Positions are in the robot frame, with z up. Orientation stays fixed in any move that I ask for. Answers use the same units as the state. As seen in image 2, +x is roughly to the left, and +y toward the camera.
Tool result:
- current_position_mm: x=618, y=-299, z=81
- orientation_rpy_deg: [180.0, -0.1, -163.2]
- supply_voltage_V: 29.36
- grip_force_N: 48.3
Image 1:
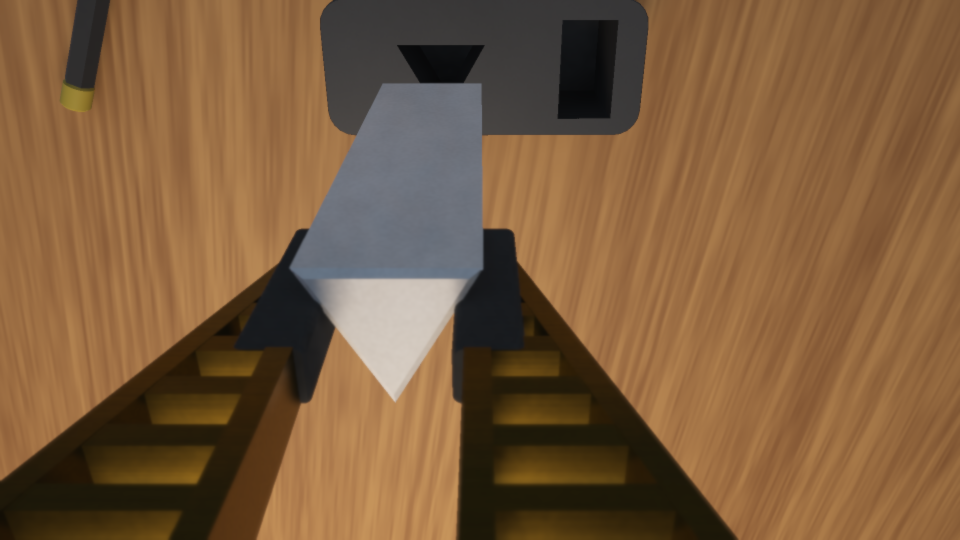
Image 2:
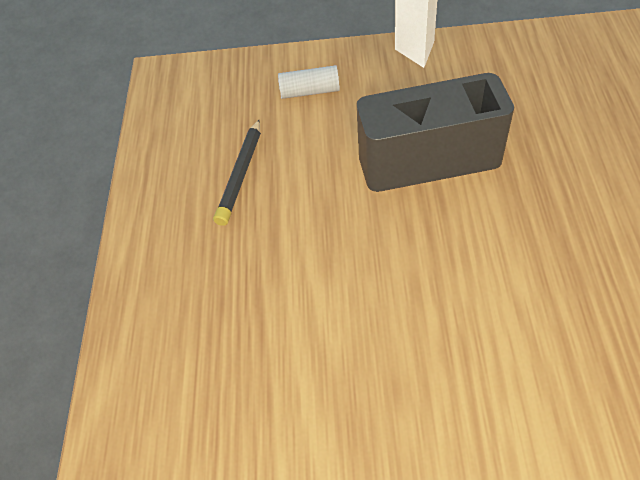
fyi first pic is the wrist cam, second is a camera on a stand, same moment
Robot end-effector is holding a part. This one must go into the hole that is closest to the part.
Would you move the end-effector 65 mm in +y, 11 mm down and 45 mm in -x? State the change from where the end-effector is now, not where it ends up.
x=-45, y=65, z=-11
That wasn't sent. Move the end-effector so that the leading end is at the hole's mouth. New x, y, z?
x=618, y=-299, z=36
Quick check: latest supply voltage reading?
29.36 V
